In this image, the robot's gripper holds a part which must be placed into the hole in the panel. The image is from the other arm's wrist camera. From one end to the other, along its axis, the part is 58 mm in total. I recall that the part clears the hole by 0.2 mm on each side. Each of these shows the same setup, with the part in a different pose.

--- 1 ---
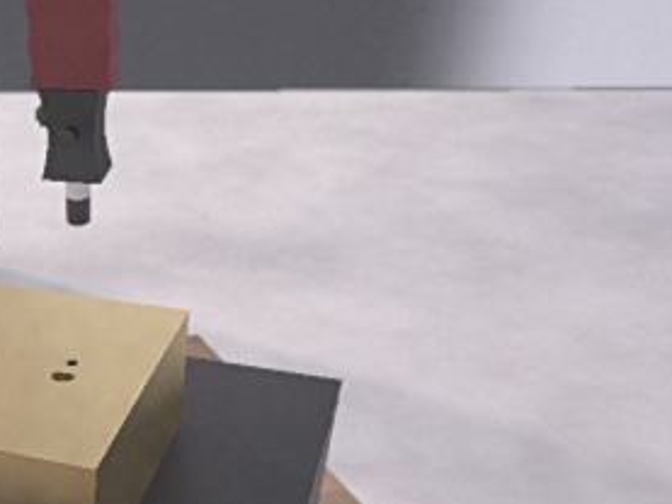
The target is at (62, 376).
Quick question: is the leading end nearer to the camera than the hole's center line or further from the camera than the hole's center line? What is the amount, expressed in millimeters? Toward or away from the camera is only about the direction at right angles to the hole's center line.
1 mm nearer

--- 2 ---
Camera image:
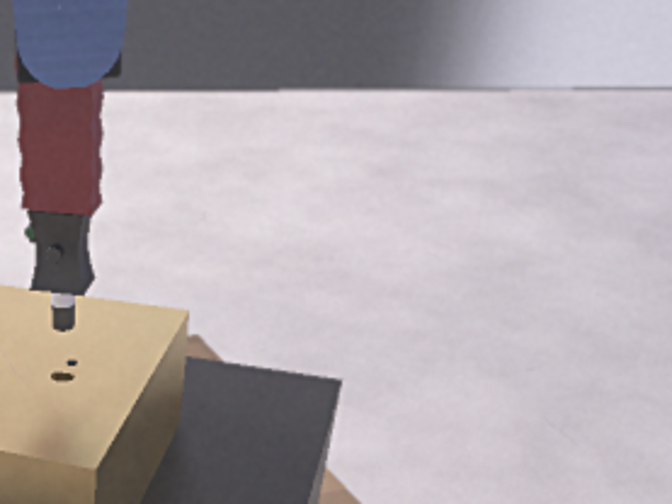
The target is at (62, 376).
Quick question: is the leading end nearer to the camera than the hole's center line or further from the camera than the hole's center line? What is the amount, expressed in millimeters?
1 mm further

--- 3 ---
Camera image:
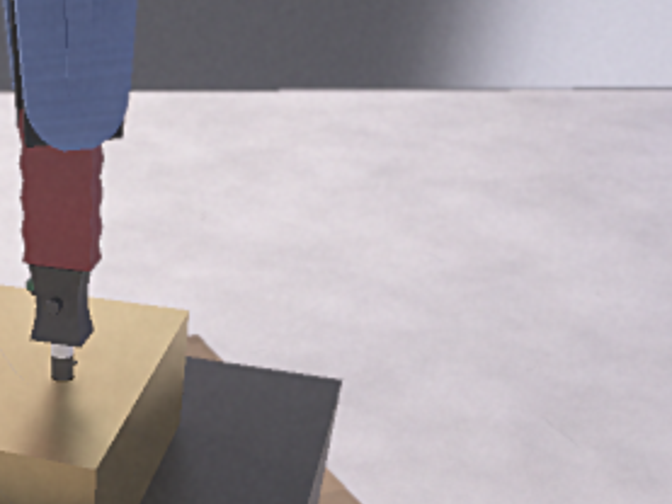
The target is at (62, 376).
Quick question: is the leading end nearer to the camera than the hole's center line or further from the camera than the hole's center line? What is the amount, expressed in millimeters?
0 mm

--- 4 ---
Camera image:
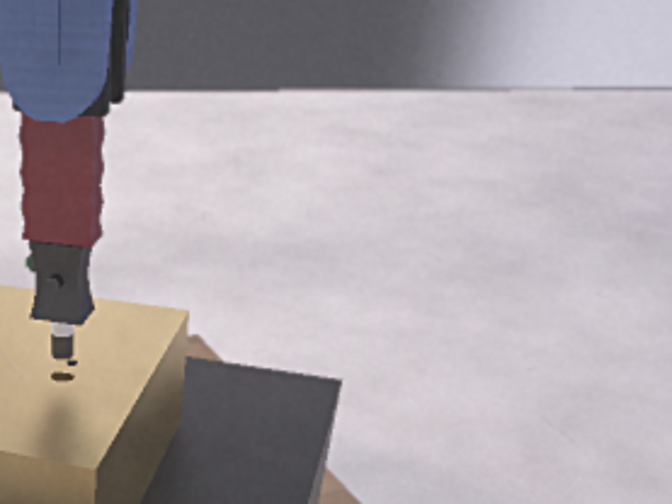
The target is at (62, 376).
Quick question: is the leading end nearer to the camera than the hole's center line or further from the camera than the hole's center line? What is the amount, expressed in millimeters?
0 mm

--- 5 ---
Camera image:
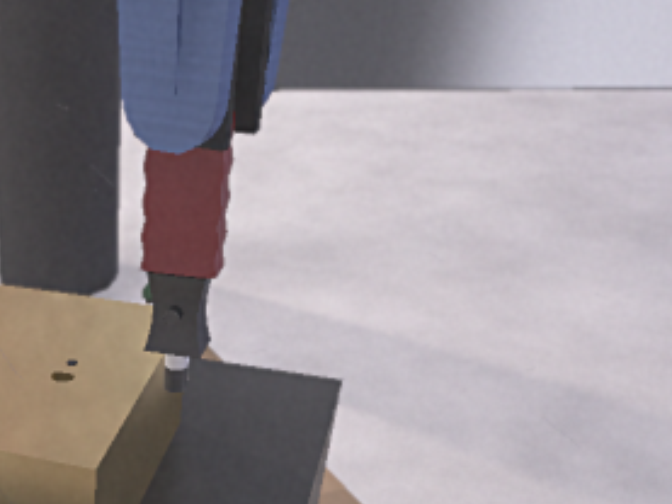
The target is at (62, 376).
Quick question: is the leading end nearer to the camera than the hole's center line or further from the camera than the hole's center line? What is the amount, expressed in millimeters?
6 mm nearer

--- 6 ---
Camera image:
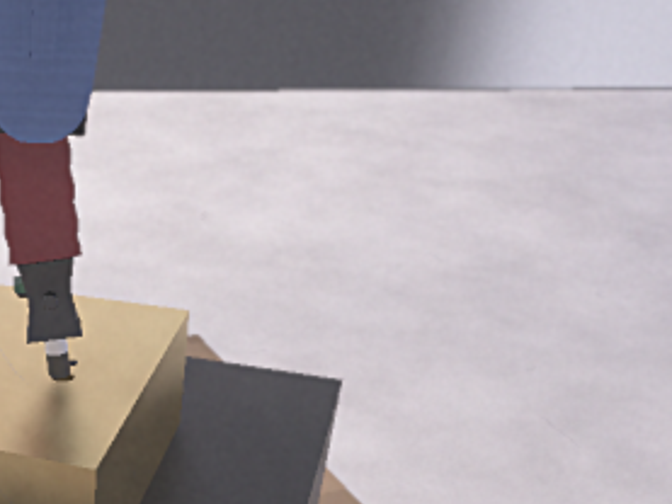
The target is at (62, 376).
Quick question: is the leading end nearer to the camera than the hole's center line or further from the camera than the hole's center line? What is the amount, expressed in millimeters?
2 mm nearer
